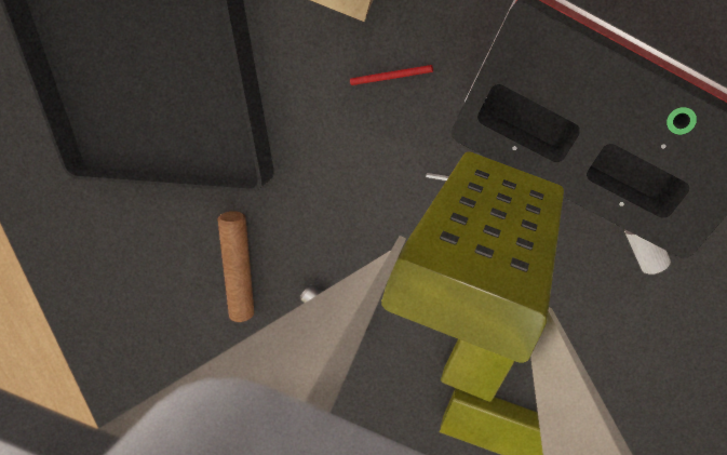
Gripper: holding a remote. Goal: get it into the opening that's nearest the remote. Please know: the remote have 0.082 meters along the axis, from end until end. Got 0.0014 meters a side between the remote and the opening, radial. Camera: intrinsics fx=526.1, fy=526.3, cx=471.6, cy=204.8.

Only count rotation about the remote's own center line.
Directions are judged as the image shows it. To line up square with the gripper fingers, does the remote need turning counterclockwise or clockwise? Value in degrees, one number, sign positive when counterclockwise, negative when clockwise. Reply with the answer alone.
-8.7
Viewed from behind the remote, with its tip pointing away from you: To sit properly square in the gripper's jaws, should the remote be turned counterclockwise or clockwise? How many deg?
clockwise, 8.7°
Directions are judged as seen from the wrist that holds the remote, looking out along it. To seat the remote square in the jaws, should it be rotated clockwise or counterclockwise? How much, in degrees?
clockwise, 8.7°
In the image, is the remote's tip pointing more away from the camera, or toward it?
away
